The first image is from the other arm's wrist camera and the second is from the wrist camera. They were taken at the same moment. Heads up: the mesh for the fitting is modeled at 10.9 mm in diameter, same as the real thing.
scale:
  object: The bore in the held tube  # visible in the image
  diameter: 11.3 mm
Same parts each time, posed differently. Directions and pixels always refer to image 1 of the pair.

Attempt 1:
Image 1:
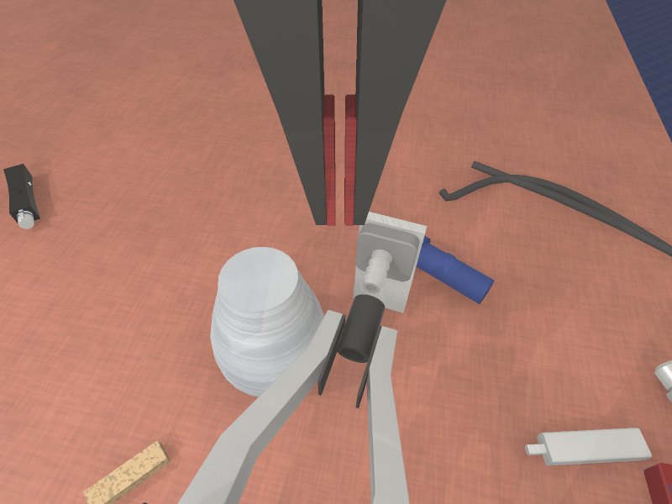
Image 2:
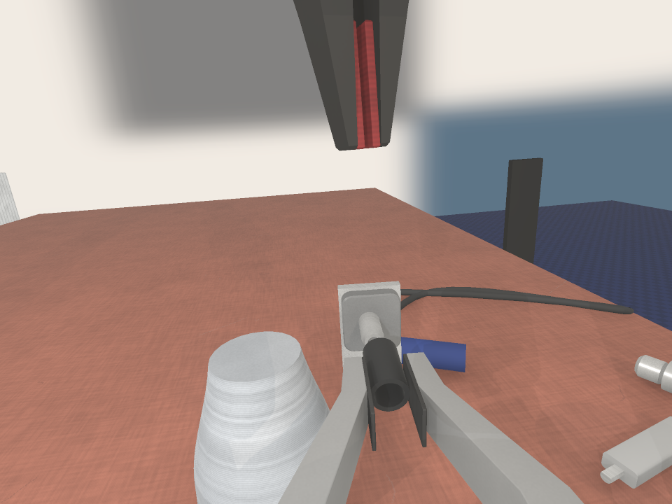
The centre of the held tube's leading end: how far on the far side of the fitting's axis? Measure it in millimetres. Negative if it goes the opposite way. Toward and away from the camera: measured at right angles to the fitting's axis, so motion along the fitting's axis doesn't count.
0
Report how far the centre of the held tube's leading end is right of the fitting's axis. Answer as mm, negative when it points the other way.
2
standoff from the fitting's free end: 9 mm

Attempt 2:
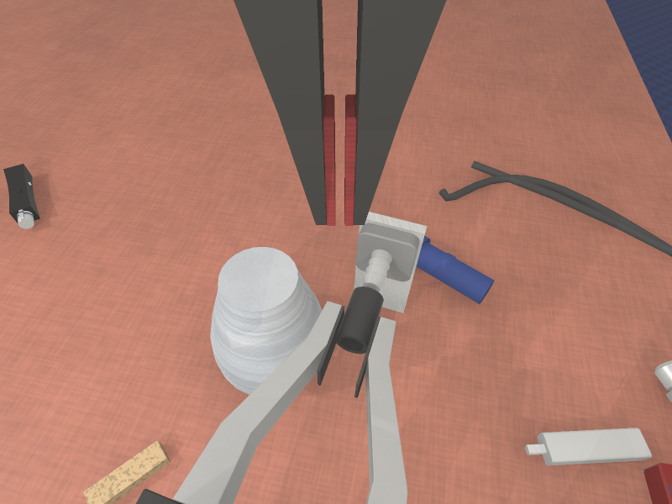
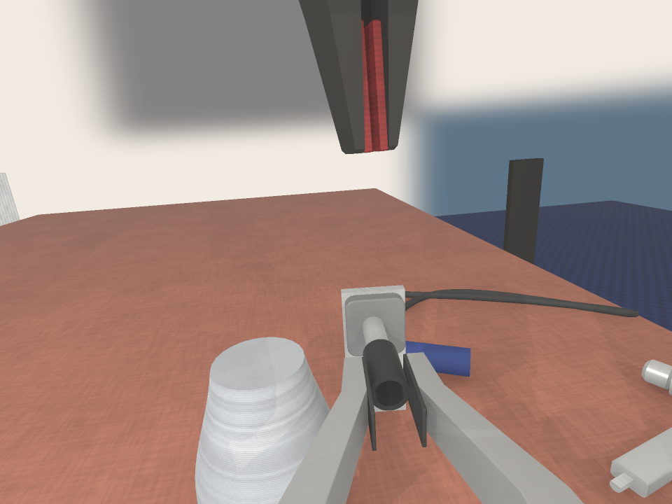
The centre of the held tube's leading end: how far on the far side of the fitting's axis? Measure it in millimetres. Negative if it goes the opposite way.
0
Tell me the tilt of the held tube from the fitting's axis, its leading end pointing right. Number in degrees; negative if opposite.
0
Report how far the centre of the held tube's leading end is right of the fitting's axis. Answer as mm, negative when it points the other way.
0
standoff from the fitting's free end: 5 mm

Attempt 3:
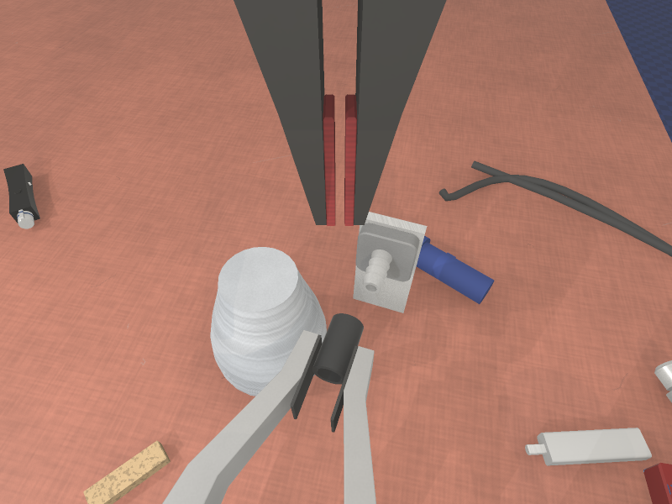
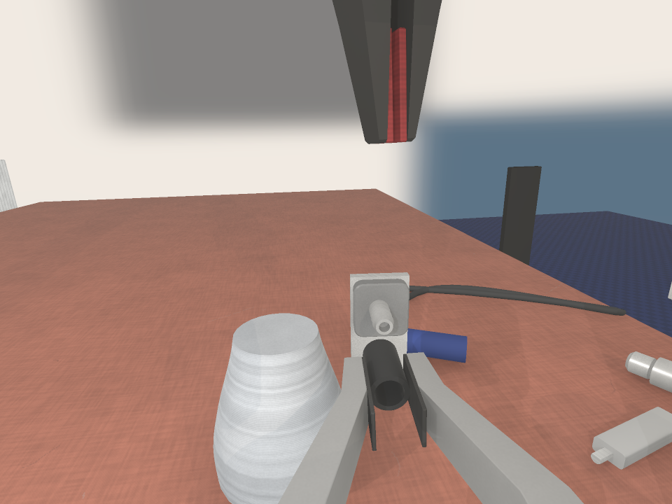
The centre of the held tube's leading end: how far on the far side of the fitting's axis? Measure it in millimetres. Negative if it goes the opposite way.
3
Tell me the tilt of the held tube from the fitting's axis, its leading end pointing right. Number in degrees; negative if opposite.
0
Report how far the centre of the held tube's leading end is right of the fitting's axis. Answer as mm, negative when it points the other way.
-5
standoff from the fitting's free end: 21 mm

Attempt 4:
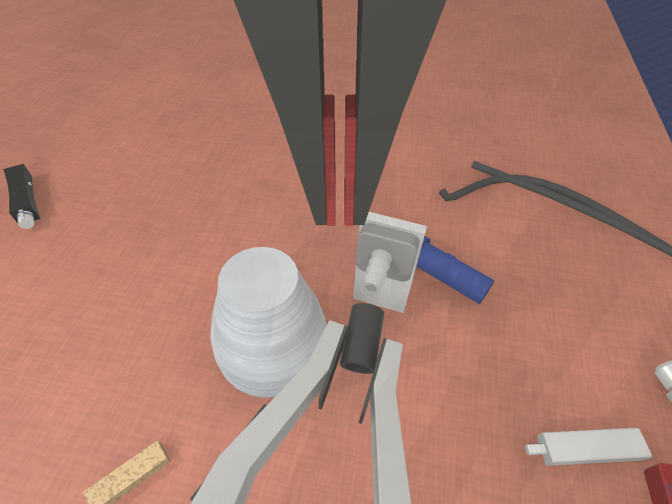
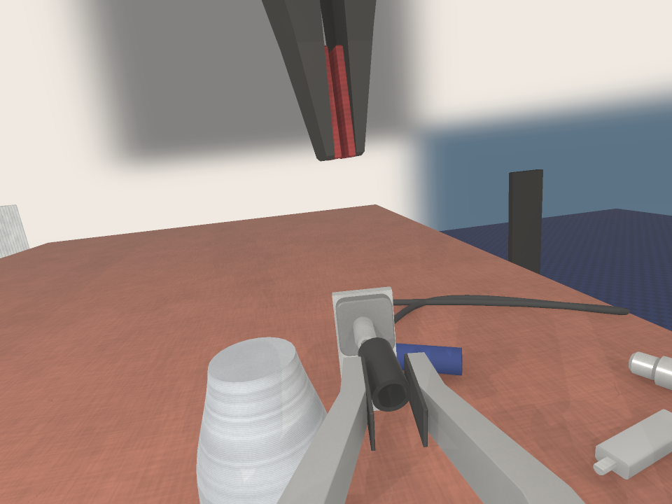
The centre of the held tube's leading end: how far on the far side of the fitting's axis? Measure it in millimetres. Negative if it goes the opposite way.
-4
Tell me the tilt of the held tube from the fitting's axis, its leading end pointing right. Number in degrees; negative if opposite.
-7
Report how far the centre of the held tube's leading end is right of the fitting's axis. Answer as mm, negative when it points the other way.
2
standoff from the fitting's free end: 15 mm

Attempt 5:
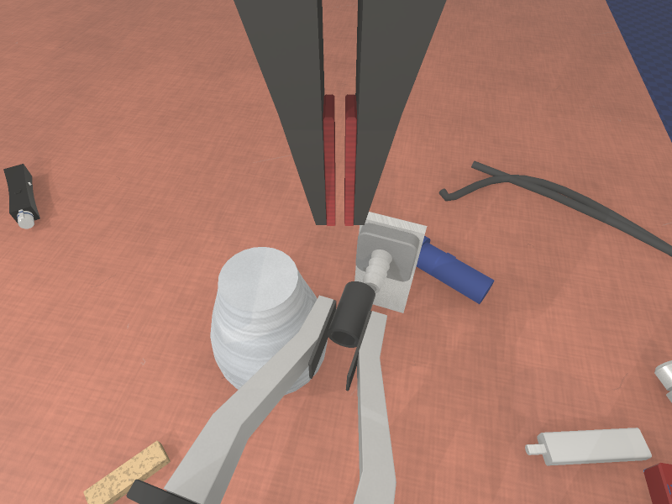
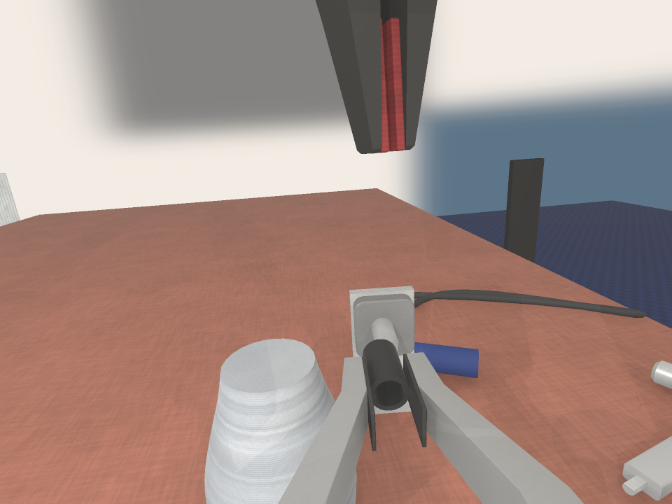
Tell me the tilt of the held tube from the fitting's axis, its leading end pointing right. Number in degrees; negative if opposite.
0
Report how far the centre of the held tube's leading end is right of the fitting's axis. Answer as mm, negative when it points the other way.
-4
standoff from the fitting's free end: 3 mm

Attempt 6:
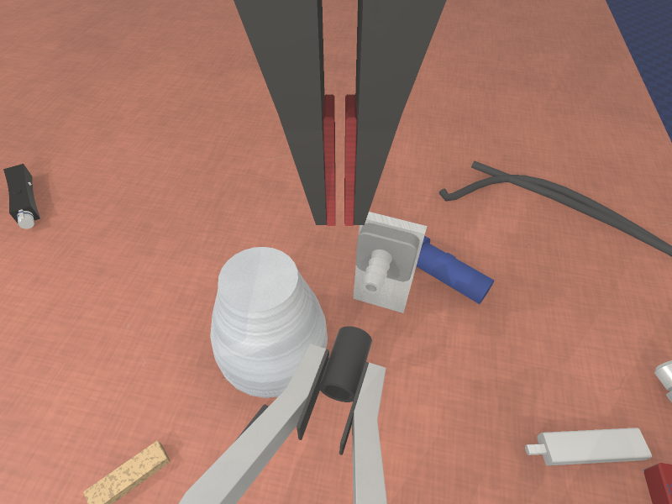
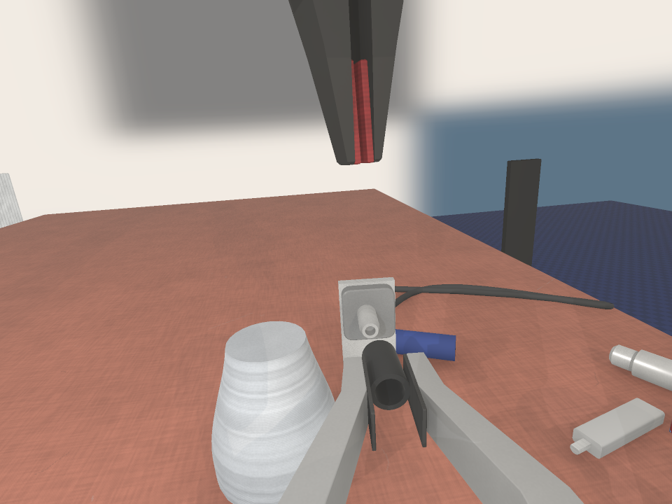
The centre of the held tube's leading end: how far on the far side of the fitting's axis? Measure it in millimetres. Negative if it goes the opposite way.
-4
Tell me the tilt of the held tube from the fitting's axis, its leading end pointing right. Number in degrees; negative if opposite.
-1
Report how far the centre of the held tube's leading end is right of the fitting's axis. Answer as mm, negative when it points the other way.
0
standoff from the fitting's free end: 29 mm
